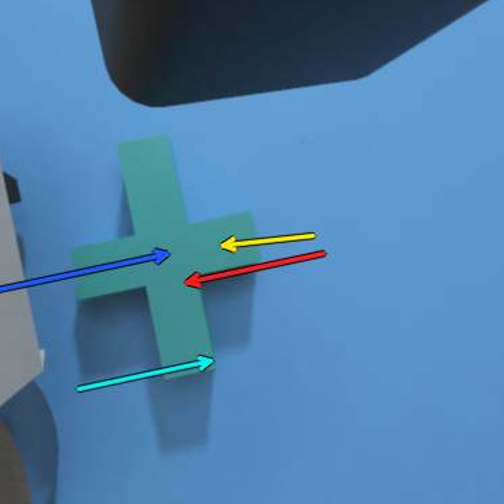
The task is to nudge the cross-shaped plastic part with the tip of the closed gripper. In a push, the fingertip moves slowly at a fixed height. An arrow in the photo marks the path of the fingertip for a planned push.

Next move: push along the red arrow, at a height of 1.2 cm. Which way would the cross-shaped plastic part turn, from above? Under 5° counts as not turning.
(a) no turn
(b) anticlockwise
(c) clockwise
c
